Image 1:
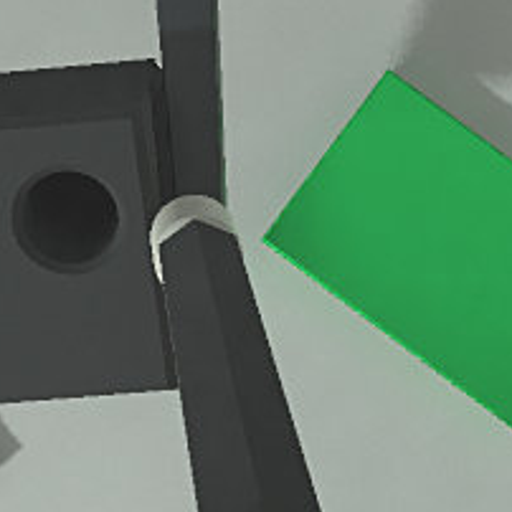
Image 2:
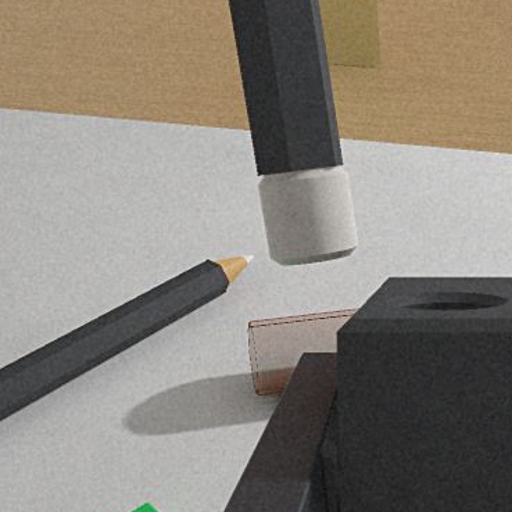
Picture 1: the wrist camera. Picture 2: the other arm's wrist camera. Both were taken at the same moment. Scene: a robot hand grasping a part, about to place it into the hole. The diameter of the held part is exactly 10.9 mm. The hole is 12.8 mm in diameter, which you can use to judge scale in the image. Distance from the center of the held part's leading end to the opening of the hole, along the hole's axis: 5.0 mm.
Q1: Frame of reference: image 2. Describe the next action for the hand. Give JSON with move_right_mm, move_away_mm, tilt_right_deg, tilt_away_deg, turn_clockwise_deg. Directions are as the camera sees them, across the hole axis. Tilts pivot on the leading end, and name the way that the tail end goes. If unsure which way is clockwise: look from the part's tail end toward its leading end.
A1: {"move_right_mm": 16.2, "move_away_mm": -3.6, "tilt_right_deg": 7, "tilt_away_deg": 1, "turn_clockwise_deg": 0}
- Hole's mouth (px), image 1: (68, 220)
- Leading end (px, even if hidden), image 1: (193, 234)
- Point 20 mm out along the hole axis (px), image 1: (47, 276)
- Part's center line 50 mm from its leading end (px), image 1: (227, 384)
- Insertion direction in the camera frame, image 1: [0.01, -0.43, 0.90]
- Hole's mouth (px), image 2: (447, 300)
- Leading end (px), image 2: (315, 259)
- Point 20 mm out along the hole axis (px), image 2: (446, 136)
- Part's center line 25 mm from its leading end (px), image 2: (283, 54)
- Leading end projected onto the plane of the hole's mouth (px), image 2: (316, 298)
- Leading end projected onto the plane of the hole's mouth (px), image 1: (195, 221)

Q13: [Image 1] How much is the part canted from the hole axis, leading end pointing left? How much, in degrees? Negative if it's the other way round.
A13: 6

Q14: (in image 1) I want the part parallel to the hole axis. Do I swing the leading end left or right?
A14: Right
